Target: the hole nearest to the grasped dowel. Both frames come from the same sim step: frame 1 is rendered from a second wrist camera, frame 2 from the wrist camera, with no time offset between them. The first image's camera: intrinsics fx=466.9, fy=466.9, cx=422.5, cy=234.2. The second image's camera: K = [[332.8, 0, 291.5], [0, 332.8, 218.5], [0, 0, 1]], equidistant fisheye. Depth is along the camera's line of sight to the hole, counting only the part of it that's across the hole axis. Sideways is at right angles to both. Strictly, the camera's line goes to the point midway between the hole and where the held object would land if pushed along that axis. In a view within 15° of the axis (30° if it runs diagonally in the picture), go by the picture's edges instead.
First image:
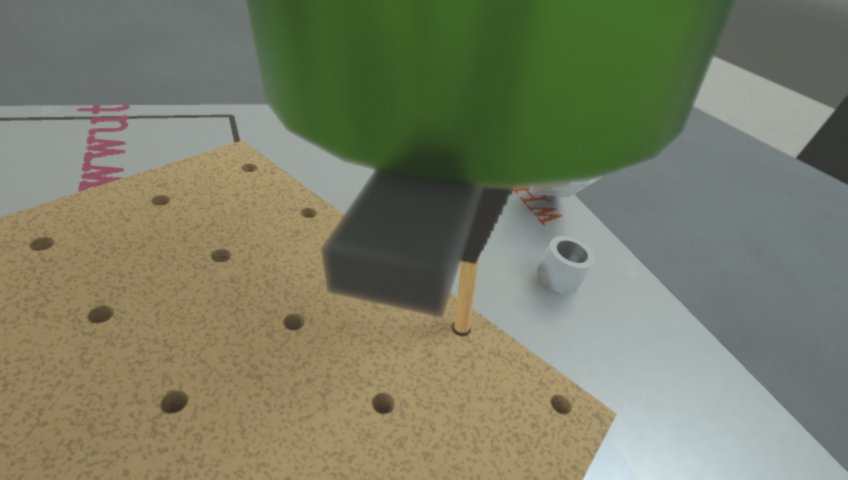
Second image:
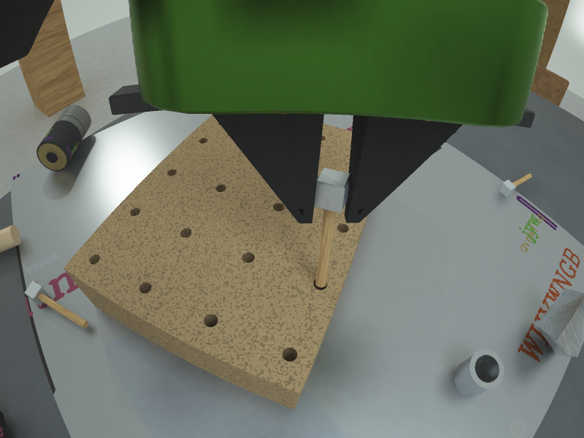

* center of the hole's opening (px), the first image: (461, 328)
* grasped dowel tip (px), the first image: (462, 326)
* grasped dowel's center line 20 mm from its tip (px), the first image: (467, 278)
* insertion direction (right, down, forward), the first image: [-0.19, 0.74, 0.64]
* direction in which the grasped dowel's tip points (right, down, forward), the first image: [-0.02, 0.78, 0.63]
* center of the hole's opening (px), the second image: (320, 283)
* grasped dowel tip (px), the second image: (320, 283)
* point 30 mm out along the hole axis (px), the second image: (329, 241)
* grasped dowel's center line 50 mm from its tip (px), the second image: (332, 184)
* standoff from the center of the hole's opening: 0.5 mm
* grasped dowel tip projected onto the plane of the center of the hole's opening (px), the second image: (320, 284)
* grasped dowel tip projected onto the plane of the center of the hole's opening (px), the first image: (461, 327)

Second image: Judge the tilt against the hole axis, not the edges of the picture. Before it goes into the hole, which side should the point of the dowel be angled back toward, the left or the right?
It should be angled back toward the left.

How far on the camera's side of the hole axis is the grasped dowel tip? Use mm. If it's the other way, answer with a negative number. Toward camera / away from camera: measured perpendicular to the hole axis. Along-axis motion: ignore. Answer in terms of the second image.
0.1

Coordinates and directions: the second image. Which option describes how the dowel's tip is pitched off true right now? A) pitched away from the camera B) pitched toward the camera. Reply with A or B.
B
